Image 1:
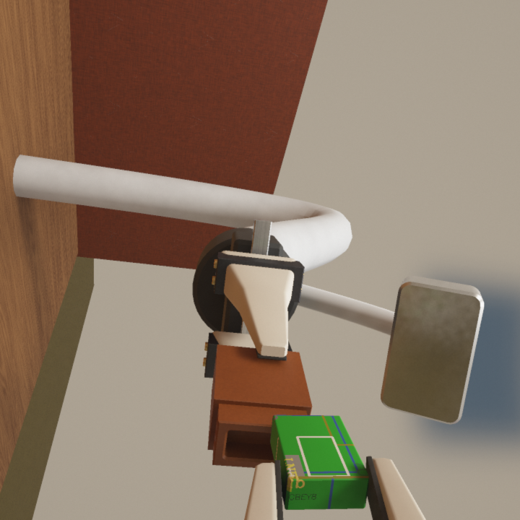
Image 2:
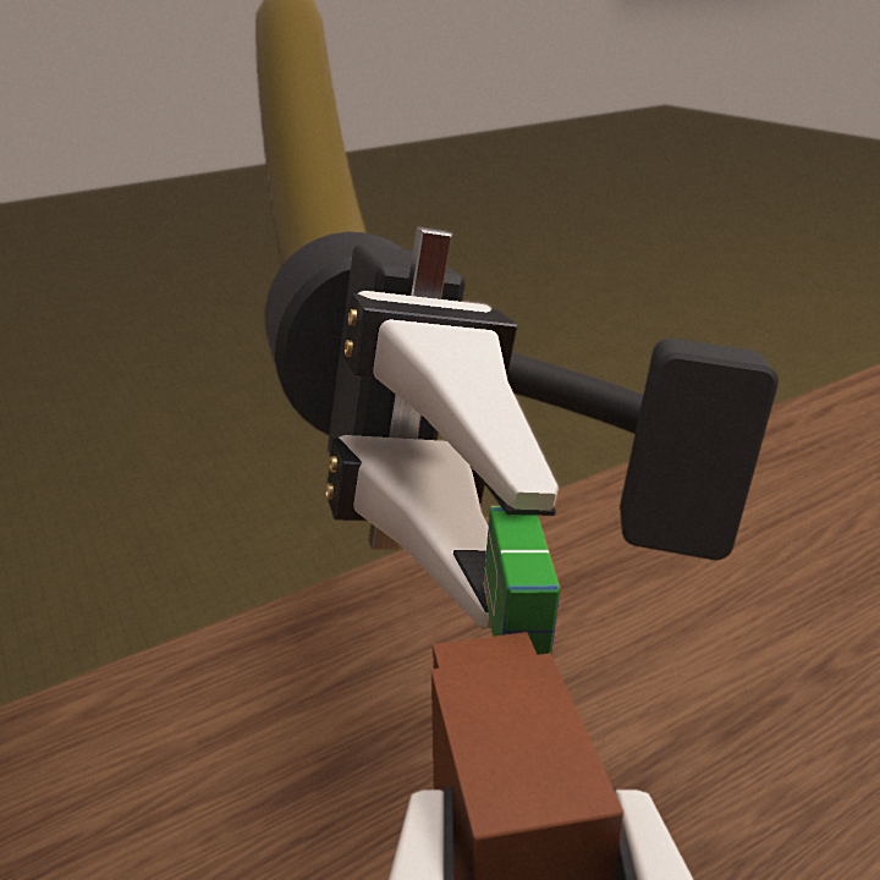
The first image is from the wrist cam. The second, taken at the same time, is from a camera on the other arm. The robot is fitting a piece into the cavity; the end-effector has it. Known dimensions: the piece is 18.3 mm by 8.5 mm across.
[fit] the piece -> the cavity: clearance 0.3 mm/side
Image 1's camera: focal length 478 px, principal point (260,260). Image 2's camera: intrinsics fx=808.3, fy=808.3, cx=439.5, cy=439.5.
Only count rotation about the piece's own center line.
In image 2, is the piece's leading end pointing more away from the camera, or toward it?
toward

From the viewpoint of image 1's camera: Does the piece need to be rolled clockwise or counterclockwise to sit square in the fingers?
counterclockwise

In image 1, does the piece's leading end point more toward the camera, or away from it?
away

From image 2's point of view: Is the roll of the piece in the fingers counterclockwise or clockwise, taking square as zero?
counterclockwise
